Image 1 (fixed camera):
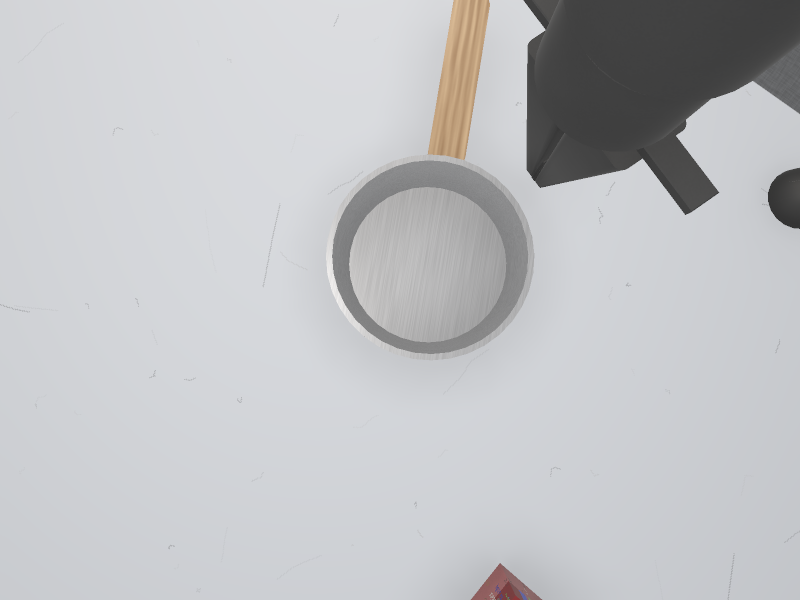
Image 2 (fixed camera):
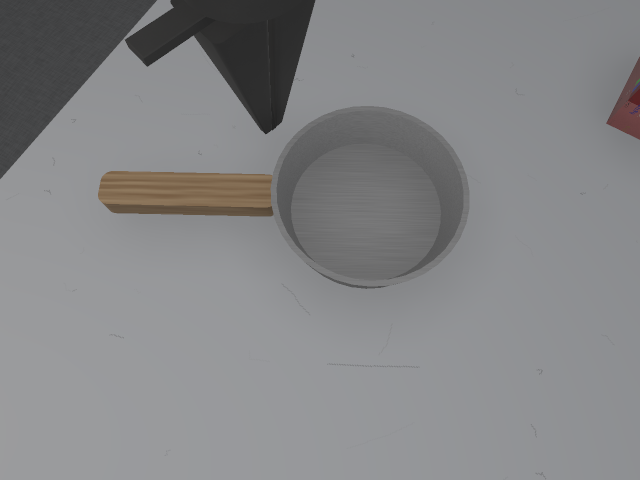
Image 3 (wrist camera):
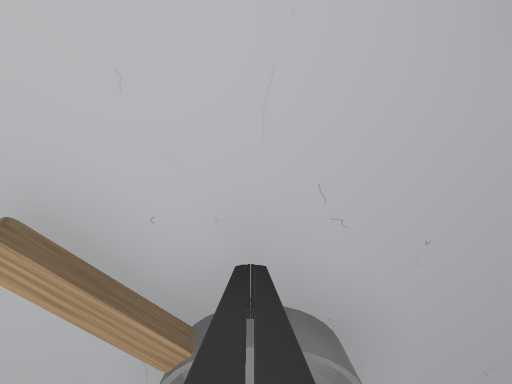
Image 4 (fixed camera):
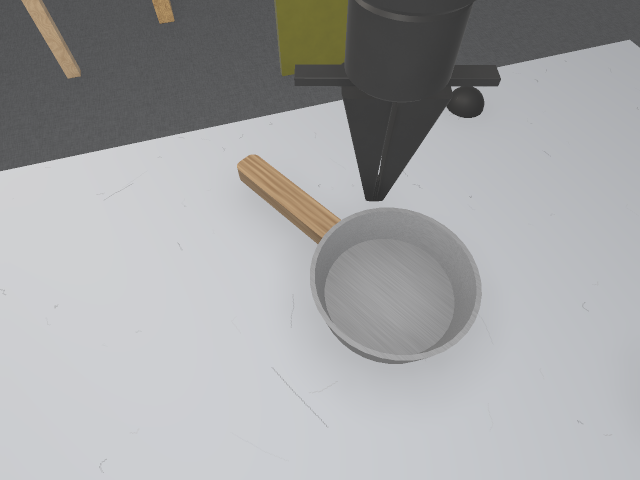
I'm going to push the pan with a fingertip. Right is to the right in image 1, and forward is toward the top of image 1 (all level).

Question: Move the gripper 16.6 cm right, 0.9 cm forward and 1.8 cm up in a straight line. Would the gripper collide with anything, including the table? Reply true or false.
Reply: false
